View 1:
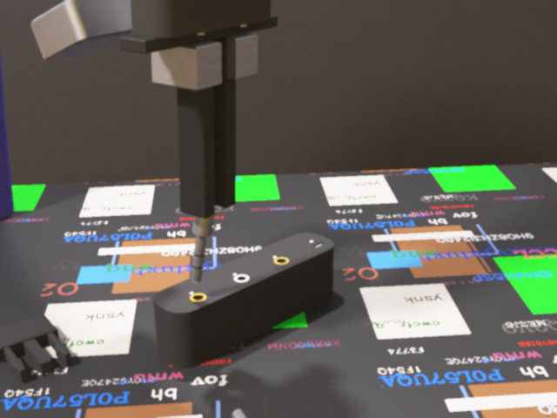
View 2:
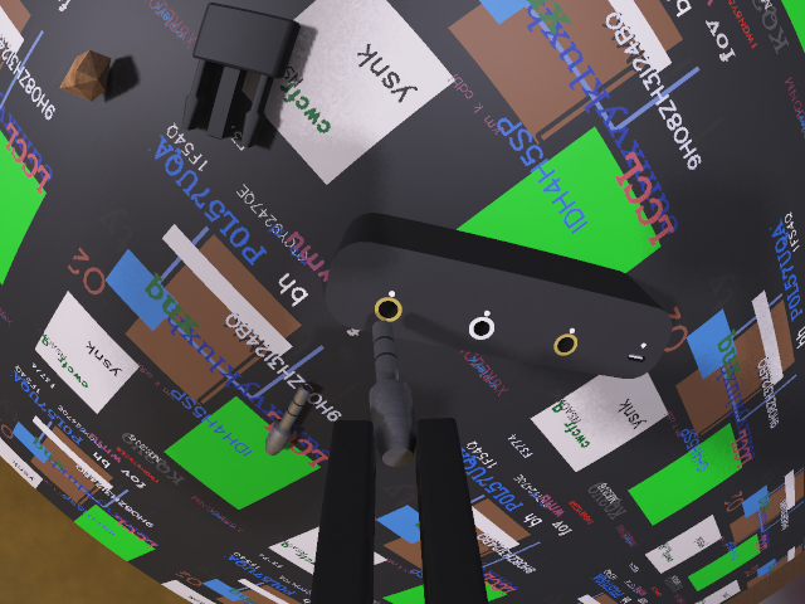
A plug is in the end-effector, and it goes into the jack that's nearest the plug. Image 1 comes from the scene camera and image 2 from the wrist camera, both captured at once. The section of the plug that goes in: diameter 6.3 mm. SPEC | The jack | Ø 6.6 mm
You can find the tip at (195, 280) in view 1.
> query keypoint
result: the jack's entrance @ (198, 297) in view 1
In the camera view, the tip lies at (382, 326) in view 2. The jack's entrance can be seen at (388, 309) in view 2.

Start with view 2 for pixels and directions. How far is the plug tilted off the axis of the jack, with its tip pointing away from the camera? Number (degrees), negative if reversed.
-6

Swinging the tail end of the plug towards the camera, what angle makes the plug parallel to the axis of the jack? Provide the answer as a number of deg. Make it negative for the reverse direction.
6

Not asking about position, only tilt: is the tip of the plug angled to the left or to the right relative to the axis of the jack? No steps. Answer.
Left

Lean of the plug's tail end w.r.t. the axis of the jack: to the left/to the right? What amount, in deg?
Right, 8°

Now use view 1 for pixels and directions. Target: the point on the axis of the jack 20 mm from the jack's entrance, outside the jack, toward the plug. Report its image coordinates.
(196, 266)

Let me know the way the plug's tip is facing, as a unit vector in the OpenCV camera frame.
[-0.15, 0.92, 0.36]

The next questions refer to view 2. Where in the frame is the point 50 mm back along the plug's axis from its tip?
(397, 455)

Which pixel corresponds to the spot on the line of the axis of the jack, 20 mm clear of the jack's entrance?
(385, 340)

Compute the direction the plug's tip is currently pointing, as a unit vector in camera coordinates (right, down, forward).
[-0.09, -0.52, 0.85]

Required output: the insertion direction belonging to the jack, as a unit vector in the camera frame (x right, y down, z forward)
[0.04, -0.41, 0.91]

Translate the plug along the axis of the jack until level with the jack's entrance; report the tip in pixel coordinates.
(384, 310)

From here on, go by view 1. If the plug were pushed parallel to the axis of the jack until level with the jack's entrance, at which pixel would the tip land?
(196, 298)
